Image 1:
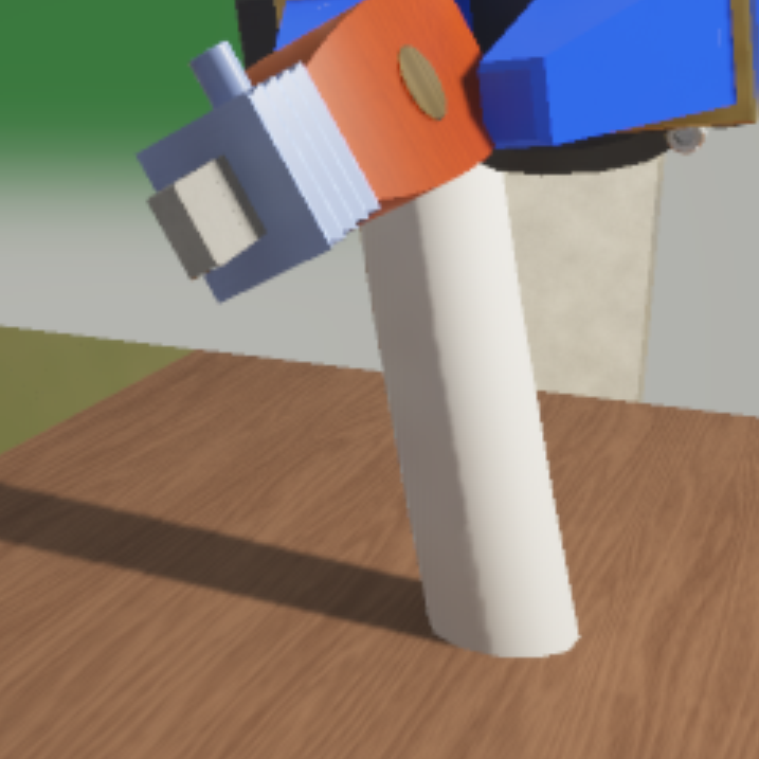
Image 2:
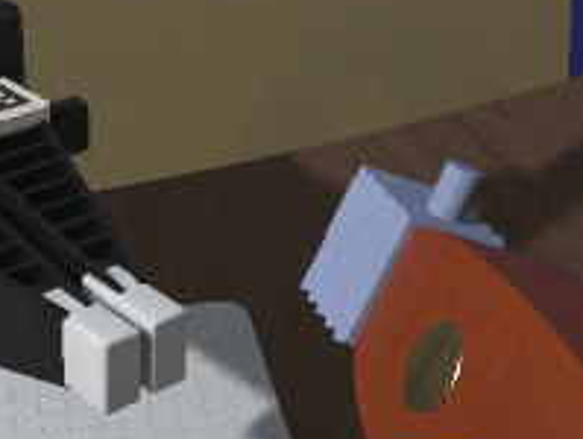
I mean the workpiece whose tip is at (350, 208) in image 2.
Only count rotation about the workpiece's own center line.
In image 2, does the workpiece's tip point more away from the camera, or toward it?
Away

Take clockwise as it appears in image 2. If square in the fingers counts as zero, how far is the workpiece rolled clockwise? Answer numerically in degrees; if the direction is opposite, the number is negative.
+22.3

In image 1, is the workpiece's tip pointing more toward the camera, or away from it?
Toward

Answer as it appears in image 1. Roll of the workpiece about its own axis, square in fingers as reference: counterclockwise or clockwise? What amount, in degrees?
Counterclockwise, 22.3°
